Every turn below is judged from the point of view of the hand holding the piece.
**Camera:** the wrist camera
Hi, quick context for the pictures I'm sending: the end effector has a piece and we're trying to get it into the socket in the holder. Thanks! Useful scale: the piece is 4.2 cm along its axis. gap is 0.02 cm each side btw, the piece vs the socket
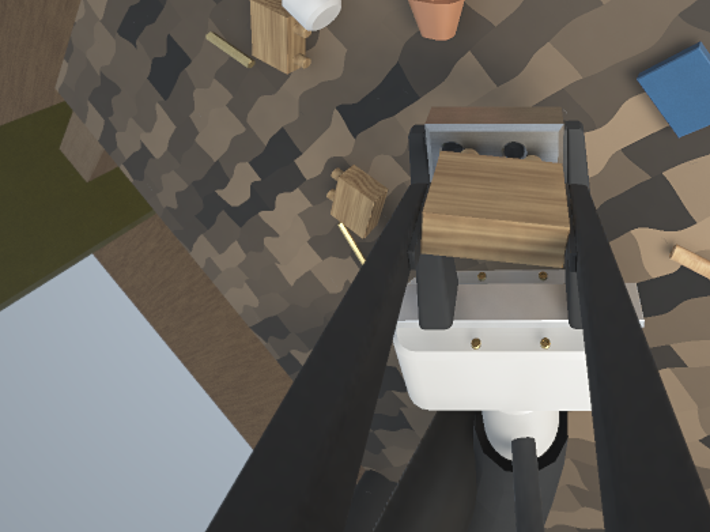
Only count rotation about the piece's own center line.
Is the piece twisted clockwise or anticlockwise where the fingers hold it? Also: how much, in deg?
7° clockwise

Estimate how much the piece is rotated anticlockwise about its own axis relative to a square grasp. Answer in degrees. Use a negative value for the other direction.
-7
